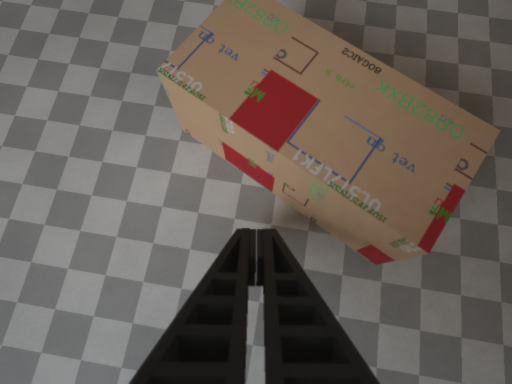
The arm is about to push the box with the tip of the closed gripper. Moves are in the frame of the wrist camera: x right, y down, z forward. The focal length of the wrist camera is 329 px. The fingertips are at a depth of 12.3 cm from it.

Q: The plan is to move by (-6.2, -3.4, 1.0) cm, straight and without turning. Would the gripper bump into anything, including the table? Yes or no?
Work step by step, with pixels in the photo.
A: Path of the gripper's tip: (256, 242) to (101, 155)
Height above the table: 1.5 cm to 1.5 cm
Nothing is in the way.
Answer: No

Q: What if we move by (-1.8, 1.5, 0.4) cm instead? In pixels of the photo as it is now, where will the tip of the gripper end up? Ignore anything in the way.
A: (210, 278)

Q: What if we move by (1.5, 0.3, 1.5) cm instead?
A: (293, 243)

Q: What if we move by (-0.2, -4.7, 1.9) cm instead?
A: (251, 125)

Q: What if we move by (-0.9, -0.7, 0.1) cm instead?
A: (233, 222)
